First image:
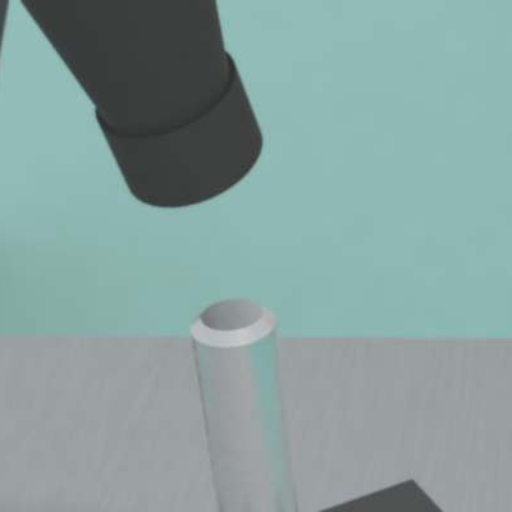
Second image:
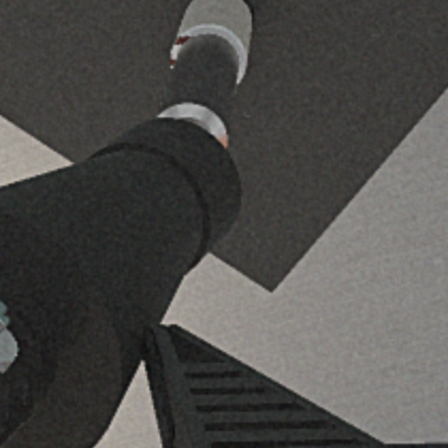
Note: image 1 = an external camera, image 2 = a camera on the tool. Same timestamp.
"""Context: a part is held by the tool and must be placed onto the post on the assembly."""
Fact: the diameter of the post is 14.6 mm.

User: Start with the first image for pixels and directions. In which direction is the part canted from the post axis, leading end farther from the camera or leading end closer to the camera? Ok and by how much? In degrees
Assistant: Farther, 11 deg
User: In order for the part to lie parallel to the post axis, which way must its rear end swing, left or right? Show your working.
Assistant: Leading end at [194, 160]
20 mm back along its center line: [153, 61]
If it were straight, that would be at [178, 43]
The difference has a component of 27.2 px left
At about 6.46 px/mm, that's 27.2 / 6.46 = 4.2 mm
Its rear end leans asin(4.2 / 20) = 12° that way, so its leading end points right
So: Right
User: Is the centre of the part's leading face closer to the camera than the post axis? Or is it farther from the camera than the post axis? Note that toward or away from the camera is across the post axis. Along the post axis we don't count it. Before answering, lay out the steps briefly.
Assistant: The first image: leading end at [194, 160], post at [231, 314]
The second image: leading end at [173, 185], post at [187, 143]
Let g be the gap along the axis, d the offset away from the first image's camera, and s the offset to the right in the first image
s ≈ -2.6 mm
In the first image it looks 25.6 mm out along the axis: 0.86 g + 0.5 d = 25.6
In the second image it looks 7.2 mm out along the axis: 0.37 g - 0.71 d + 0.59 s = 7.2
Solving: g = 28.3 mm, d = 2.5 mm
So: Farther
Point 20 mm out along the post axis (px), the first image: [217, 209]
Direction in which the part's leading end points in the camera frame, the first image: [0.33, 0.67, 0.67]
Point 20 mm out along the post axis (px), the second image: [177, 184]
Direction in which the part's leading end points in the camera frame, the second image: [0.49, -0.31, 0.82]
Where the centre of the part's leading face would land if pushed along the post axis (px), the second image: [189, 126]
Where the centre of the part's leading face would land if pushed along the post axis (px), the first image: [215, 309]
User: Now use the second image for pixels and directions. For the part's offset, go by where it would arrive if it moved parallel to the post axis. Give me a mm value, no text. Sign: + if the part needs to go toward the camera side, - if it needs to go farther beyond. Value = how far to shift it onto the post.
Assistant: -3.5
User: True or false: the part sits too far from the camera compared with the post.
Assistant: False
